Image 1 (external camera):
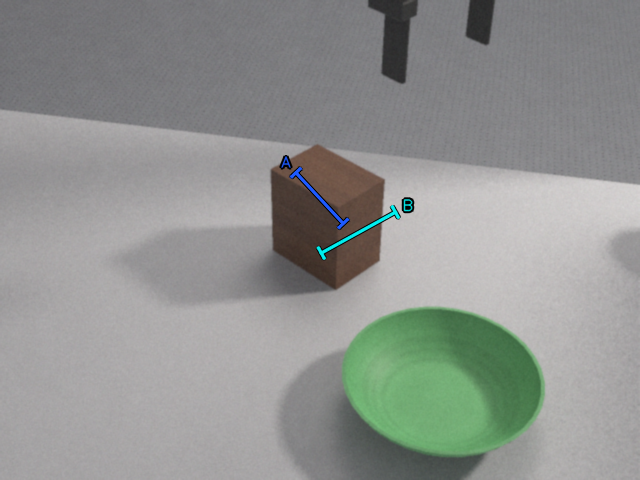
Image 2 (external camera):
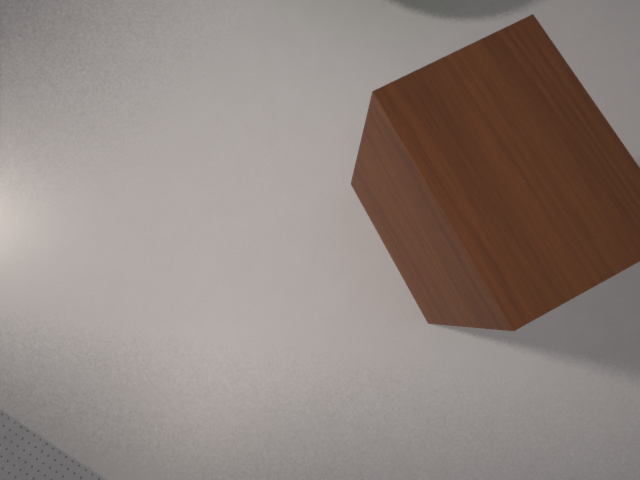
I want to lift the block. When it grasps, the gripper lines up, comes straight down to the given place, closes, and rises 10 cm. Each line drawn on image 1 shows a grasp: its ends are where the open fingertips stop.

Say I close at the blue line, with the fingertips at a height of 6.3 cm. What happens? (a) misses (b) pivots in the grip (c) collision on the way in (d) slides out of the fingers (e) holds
c
